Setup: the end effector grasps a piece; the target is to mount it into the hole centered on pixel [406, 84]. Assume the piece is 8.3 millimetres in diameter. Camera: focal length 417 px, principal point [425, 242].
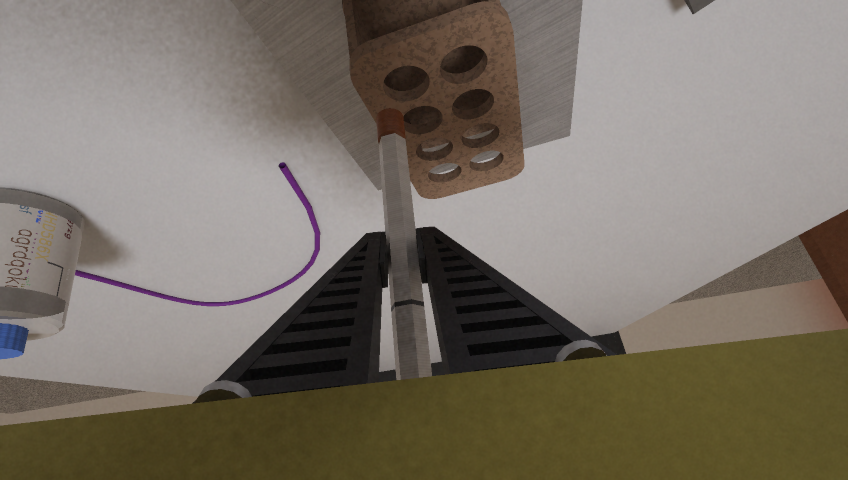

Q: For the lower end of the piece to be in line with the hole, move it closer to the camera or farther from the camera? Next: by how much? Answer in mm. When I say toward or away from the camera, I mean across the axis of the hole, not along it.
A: 3.0 mm farther

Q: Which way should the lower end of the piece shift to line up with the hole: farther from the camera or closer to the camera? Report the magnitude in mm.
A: 3.0 mm farther

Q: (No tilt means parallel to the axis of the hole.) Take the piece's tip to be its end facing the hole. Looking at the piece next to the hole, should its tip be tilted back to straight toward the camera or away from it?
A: Its tip should be tilted back toward the camera.

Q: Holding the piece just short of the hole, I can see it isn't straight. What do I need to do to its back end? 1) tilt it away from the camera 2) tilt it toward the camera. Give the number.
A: 1

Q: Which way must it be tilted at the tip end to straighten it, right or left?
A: left

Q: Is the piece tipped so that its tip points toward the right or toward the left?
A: Its tip points toward the right.

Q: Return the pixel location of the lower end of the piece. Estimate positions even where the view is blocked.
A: [389, 115]

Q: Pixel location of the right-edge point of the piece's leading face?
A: [399, 114]

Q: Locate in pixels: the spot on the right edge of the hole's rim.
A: [429, 80]

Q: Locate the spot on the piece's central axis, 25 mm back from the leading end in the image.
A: [395, 183]

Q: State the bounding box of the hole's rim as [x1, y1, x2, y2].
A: [383, 65, 429, 101]

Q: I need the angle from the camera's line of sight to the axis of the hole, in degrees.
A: 46

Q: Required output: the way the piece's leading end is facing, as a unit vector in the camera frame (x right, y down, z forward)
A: [-0.11, -0.89, 0.45]

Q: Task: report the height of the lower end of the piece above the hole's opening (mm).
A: 14.2

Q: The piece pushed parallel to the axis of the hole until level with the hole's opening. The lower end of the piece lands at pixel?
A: [384, 81]

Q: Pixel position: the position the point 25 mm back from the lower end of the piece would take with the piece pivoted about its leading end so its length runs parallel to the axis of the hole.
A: [400, 185]
